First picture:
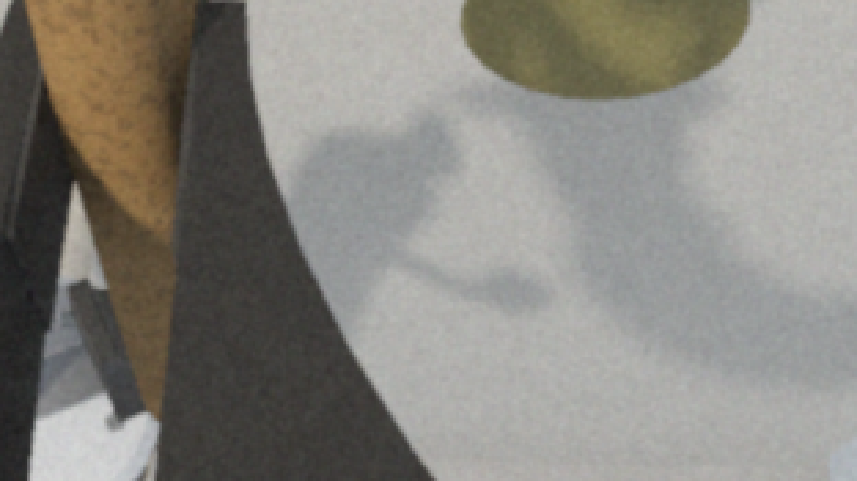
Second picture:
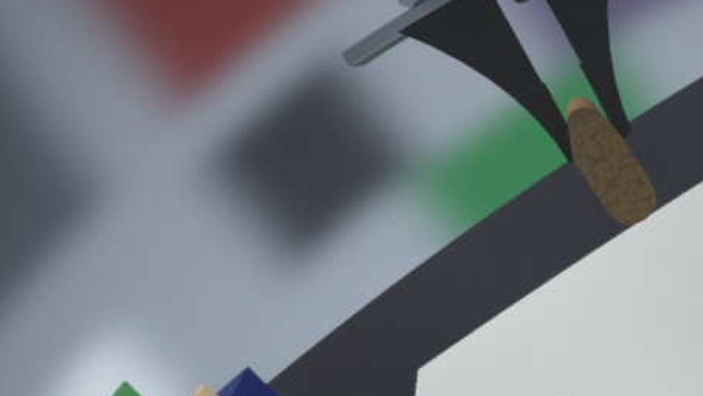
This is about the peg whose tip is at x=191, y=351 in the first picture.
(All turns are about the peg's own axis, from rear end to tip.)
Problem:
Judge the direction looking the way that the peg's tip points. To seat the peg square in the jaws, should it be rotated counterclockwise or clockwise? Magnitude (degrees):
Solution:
Counterclockwise, 6°
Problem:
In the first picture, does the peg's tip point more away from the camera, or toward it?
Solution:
Away
